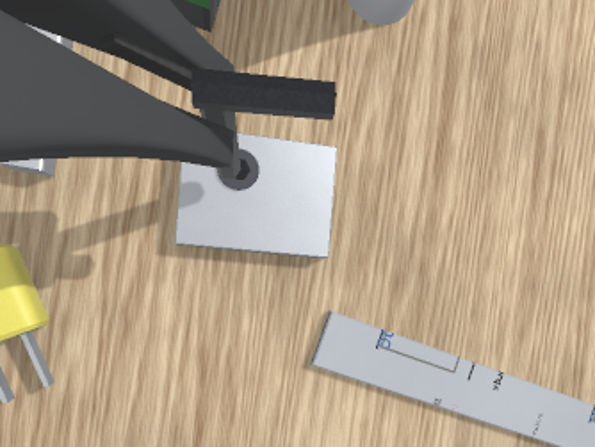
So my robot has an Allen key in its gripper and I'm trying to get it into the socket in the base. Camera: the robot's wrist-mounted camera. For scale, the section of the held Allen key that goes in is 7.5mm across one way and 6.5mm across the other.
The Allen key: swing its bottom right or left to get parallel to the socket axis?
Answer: left
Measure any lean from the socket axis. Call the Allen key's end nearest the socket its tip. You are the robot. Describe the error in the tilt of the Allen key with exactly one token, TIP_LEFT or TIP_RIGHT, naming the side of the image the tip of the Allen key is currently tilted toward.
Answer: TIP_RIGHT
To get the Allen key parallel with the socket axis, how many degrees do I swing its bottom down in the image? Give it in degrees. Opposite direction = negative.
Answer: -2
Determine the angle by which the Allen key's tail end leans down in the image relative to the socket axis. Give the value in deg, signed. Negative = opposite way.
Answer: -2
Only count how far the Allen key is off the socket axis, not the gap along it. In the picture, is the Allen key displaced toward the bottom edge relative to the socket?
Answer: Yes
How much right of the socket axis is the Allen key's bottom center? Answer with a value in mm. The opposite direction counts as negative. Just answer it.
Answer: -3.3
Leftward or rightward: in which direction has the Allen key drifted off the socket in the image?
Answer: Leftward
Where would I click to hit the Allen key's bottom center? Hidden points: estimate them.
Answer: (228, 168)
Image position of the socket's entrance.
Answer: (238, 169)
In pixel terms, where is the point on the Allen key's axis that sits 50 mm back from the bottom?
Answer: (218, 118)
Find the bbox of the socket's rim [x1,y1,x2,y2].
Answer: [226, 158, 250, 180]
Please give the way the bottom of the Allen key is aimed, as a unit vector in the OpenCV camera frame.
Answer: [-0.20, 0.00, 0.98]
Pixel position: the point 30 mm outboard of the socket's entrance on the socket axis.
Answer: (240, 149)
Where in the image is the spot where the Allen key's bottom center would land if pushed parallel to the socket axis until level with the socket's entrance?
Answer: (228, 176)
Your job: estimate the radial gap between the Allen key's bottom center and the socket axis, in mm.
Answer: 4.4 mm
